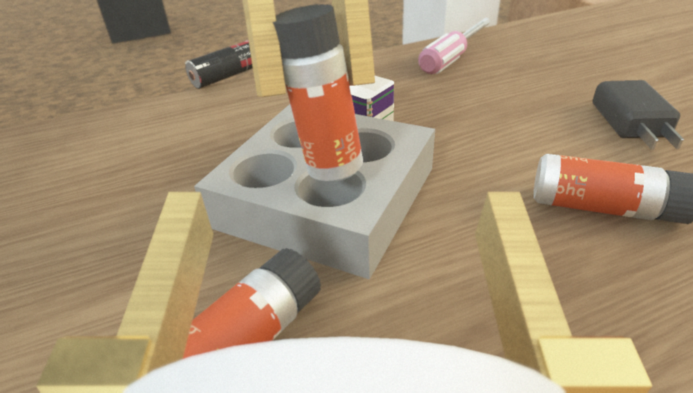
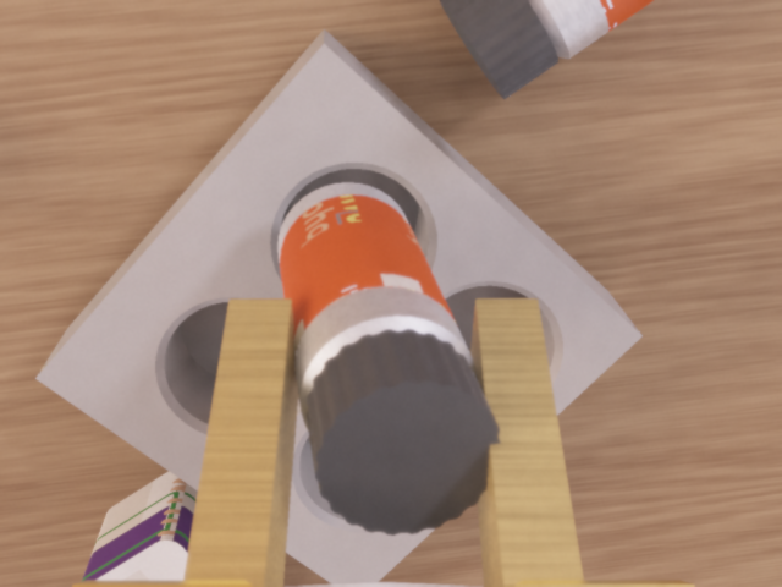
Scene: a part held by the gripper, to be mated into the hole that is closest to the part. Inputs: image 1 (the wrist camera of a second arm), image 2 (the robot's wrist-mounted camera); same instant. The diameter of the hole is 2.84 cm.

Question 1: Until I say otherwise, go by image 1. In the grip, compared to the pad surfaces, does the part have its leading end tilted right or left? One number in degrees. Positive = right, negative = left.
9
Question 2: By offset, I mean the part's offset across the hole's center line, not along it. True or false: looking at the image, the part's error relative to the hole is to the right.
True
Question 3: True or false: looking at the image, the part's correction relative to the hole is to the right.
False
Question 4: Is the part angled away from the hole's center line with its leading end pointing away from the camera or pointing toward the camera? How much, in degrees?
toward, 4°
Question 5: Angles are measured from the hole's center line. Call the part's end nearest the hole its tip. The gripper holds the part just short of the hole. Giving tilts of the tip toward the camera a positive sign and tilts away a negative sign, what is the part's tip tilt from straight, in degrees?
+4°
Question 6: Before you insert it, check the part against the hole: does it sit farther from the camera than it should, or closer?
Closer
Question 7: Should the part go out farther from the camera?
Yes
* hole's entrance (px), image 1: (330, 184)
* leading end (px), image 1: (336, 169)
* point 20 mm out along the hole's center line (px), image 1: (327, 145)
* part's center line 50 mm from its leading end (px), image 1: (310, 51)
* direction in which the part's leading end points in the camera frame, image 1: [0.18, 0.82, 0.55]
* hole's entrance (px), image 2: (354, 244)
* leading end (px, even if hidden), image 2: (343, 241)
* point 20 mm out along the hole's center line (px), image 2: (357, 282)
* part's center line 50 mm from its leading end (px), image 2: (390, 398)
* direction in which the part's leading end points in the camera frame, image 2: [-0.16, -0.46, 0.87]
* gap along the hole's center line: 10.1 mm
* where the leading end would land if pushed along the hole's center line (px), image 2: (342, 224)
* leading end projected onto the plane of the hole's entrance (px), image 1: (337, 188)
